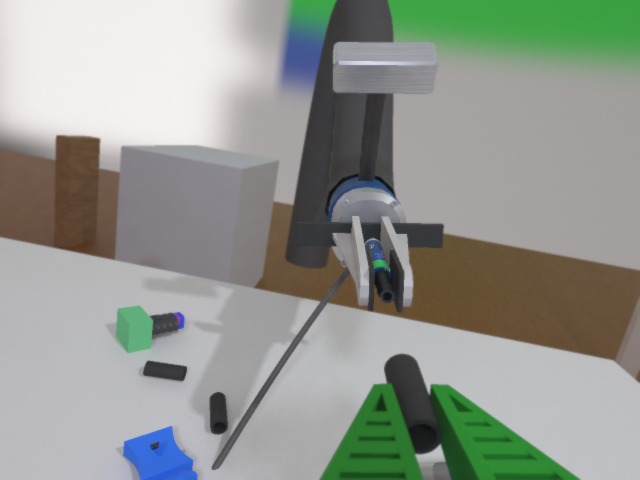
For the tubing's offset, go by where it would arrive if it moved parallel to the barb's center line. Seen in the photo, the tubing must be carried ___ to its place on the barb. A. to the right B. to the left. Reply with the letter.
A
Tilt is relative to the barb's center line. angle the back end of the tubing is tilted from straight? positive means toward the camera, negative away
-5°
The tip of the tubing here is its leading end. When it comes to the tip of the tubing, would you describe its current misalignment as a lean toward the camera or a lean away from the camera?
Toward
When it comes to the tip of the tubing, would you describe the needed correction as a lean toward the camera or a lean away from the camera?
Away
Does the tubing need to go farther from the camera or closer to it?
Closer to the camera, by 5 mm.
